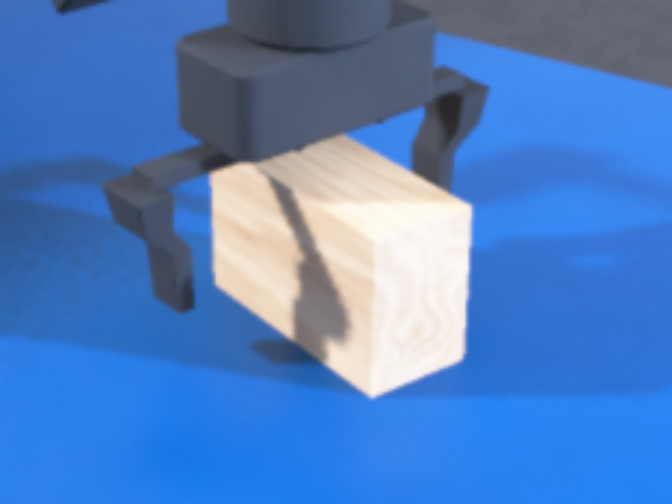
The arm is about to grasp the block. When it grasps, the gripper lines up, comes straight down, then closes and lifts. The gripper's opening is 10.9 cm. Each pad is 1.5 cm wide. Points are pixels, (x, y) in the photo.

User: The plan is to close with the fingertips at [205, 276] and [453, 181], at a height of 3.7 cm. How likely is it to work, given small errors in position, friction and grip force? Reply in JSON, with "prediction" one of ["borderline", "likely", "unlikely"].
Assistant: {"prediction": "likely"}
